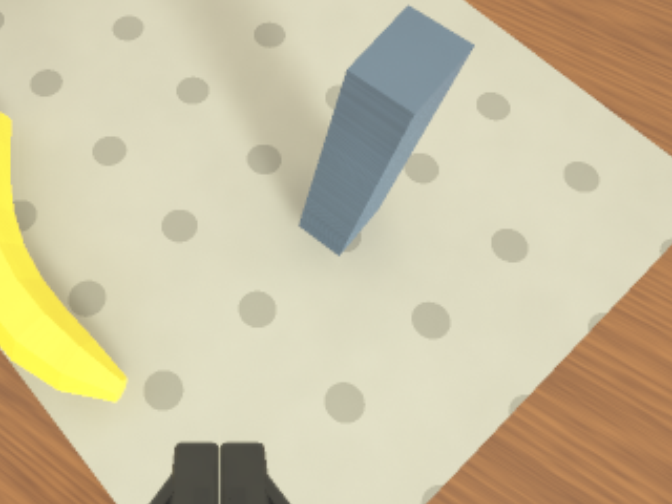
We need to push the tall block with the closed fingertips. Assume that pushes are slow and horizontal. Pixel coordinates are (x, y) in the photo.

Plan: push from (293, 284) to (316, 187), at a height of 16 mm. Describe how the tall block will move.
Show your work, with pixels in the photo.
In the photo, it goes mostly up.
The center of mass is at (366, 156). Projected to the push's height, it's at (346, 201).
The push's line passes left of the center of mass.
Pushing up, left of the center of mass, turns it clockwise.
Answer: It slides, and turns clockwise by about 30° (seen from above).
